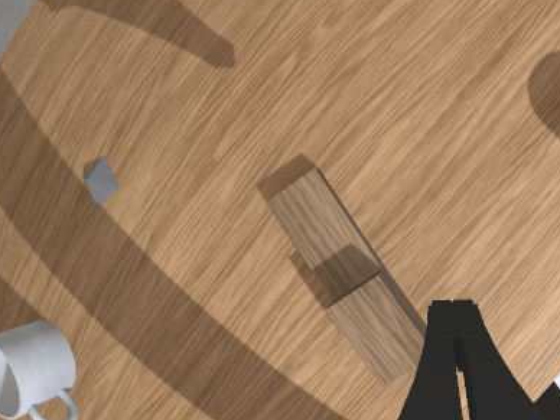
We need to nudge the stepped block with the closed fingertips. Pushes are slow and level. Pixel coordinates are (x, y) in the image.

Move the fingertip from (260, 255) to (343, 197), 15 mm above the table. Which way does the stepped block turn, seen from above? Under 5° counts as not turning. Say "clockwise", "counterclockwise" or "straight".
clockwise
